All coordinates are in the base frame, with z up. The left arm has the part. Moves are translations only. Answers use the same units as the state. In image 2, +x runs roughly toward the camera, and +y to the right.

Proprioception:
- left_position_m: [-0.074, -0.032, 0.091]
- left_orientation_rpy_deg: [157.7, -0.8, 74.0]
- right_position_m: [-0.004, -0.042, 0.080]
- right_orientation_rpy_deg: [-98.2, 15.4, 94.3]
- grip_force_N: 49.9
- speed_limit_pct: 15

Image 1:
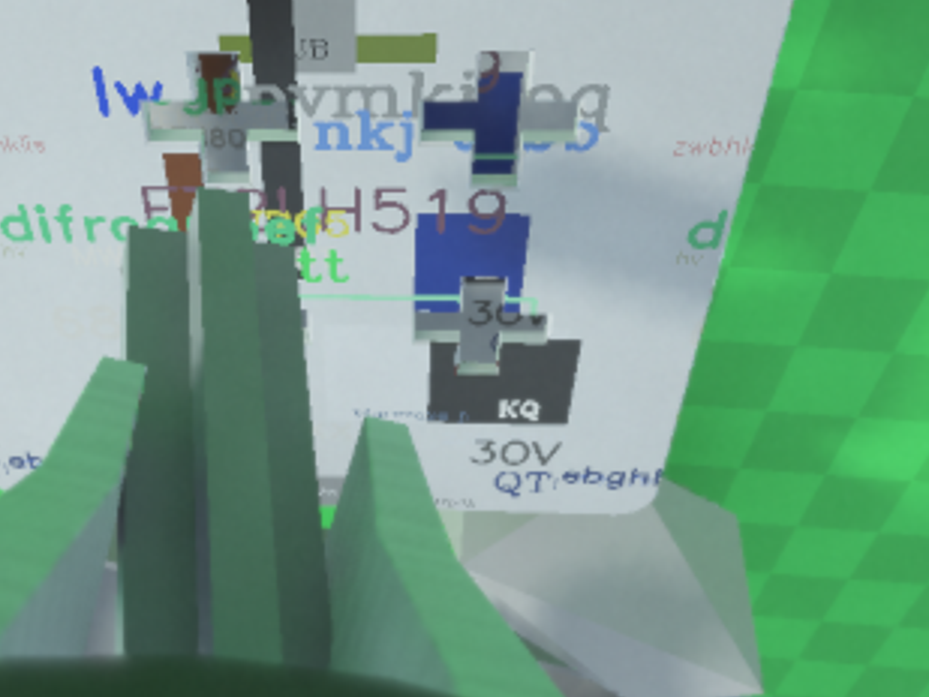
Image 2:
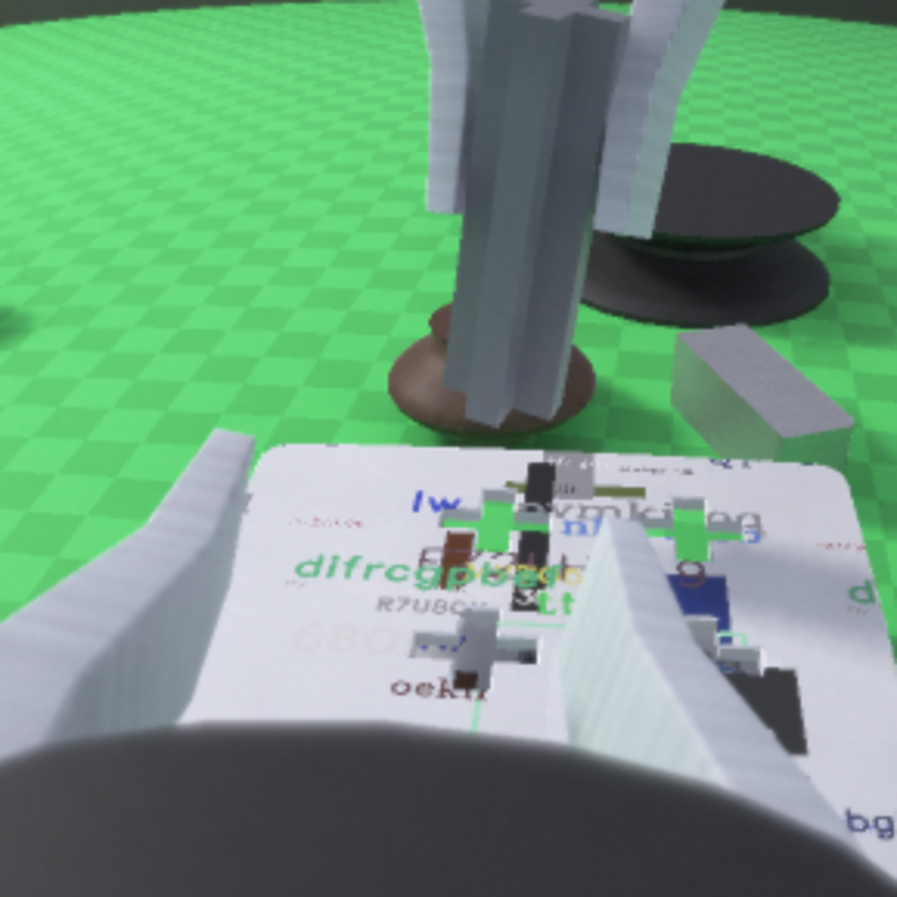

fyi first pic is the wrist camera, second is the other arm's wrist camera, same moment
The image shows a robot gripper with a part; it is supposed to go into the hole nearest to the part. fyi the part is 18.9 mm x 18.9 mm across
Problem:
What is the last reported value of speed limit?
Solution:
15%

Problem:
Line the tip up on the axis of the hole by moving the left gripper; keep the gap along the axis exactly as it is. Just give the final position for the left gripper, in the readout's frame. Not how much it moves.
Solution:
[-0.074, -0.033, 0.091]

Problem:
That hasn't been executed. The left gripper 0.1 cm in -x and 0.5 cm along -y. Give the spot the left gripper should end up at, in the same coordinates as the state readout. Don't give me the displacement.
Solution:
[-0.075, -0.037, 0.091]
